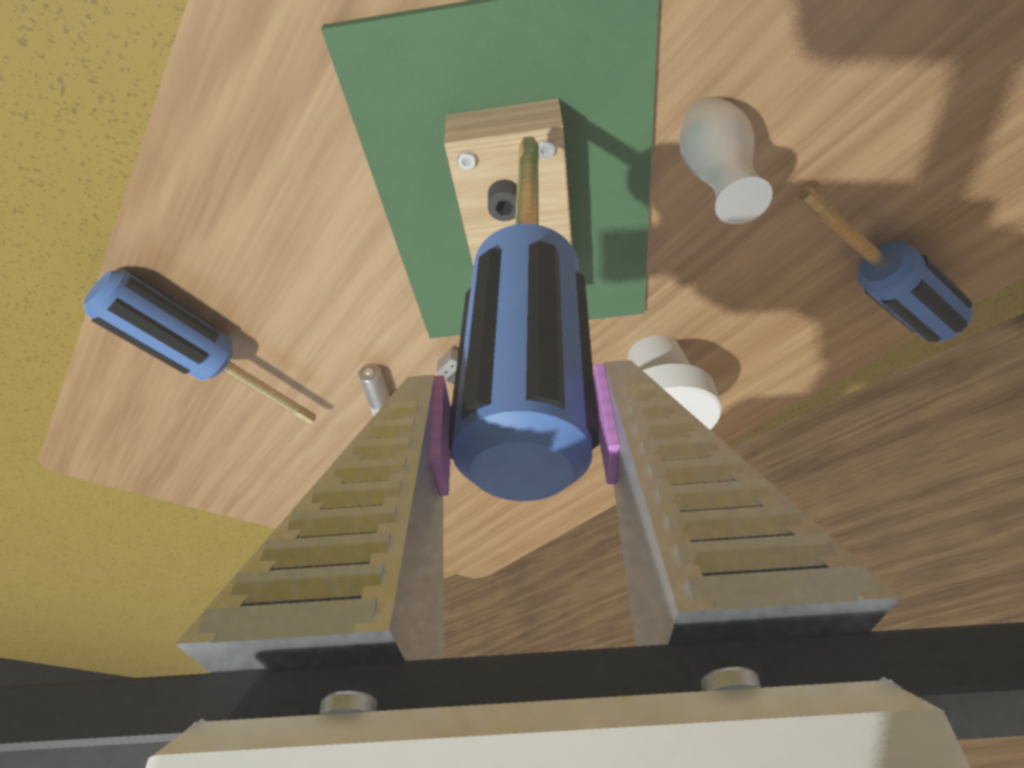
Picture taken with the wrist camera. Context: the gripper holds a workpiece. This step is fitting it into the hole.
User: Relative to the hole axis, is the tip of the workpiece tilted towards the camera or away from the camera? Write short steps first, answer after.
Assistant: If it were straight, the workpiece would be seen about 30° from end-on
It's seen about 26° from end-on
Its tail end leans 30 - 26 = 4° towards the camera, so its tip points away from the camera
So: away

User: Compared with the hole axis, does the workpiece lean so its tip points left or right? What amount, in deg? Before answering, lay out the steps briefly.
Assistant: Tip at (528, 144)
50 mm back along its center line: (526, 257)
If it were straight, that would be at (540, 270)
The difference has a component of 13.5 px left
At about 4.81 px/mm, that's 13.5 / 4.81 = 2.8 mm
Its tail end leans asin(2.8 / 50) = 3° that way, so its tip points right
So: 3° right

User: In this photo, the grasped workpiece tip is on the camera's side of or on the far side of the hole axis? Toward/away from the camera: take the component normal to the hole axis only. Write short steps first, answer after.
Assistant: Tip at (528, 144), hole at (504, 208)
Gap along the axis ≈ 8.0 mm
Pushed straight in, it lands at (527, 128)
Its miss has a component of 77.2 px towards the camera
Scale that way ≈ 3.13 px/mm
Offset = 77.2 / 3.13 = 24.7 mm
So: camera's side
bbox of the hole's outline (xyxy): [495, 200, 514, 215]
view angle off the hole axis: 35°
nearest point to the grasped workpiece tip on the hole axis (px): (505, 224)
